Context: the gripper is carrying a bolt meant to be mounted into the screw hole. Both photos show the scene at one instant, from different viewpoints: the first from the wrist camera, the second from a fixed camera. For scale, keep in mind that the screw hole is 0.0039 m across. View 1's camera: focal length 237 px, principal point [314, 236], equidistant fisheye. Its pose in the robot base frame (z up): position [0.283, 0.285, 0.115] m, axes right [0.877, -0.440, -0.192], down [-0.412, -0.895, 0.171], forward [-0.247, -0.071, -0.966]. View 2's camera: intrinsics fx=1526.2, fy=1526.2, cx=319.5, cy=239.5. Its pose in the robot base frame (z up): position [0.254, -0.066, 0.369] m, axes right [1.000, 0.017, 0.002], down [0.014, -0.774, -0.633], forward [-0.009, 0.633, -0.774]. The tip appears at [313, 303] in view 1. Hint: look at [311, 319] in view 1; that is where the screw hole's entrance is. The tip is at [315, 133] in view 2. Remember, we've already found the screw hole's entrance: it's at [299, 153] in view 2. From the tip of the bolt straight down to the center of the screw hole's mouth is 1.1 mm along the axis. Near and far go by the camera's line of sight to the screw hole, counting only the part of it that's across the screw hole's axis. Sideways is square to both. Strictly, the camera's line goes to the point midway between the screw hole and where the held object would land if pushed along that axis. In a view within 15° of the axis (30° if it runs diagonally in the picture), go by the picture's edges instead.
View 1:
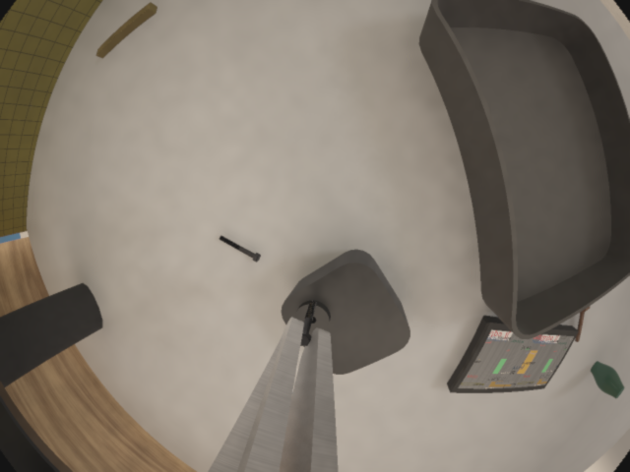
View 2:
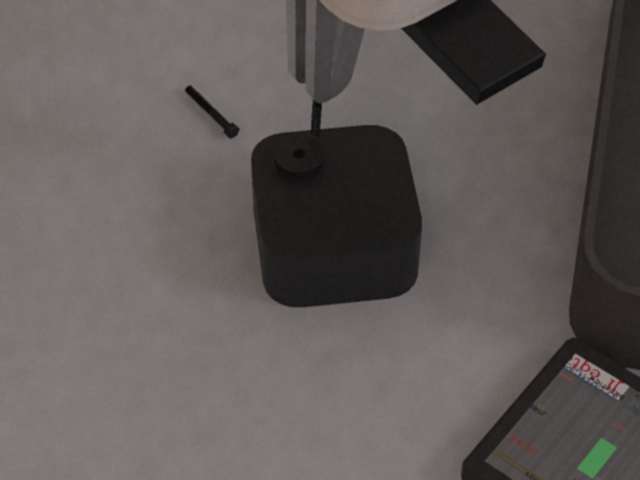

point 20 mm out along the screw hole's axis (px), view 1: [300, 346]
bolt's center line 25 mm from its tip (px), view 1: [302, 338]
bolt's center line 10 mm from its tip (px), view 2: [316, 112]
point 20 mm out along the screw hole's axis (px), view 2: [298, 107]
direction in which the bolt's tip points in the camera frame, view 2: [-0.04, 0.59, 0.81]
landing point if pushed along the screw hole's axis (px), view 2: [315, 136]
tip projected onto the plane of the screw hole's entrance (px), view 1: [313, 301]
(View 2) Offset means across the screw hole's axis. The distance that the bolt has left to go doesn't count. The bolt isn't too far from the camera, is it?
Yes, it is.
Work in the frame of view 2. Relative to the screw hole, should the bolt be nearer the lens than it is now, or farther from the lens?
Nearer
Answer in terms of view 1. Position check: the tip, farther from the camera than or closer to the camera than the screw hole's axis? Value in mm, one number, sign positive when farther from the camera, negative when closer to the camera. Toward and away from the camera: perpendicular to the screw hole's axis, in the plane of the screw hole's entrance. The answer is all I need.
-9
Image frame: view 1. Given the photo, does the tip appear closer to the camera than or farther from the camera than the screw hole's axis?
closer
